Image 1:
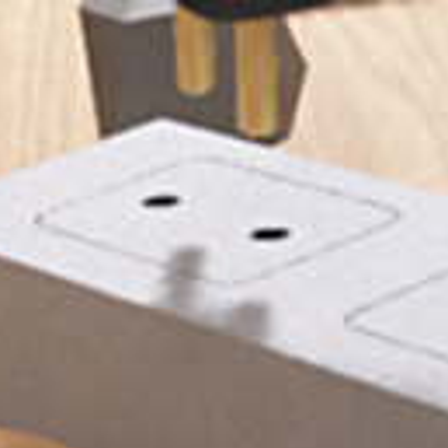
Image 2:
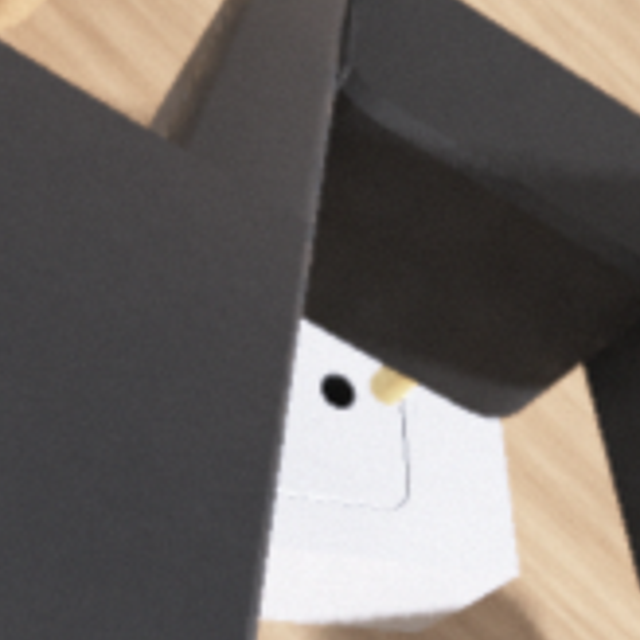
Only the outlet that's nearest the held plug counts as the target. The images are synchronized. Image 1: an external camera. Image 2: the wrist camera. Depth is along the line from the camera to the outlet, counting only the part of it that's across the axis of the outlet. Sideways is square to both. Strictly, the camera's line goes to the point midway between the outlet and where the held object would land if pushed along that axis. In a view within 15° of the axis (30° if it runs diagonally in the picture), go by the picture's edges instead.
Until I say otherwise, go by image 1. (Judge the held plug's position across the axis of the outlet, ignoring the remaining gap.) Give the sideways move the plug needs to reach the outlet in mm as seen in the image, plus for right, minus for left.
-1.9 mm
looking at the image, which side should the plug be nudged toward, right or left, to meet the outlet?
left
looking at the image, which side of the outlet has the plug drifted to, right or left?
right
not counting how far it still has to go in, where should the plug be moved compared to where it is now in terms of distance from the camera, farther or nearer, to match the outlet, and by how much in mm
nearer, 1.5 mm
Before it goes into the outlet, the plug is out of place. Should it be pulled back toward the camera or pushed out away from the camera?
Pulled back
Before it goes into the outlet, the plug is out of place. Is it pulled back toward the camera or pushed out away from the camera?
Pushed out
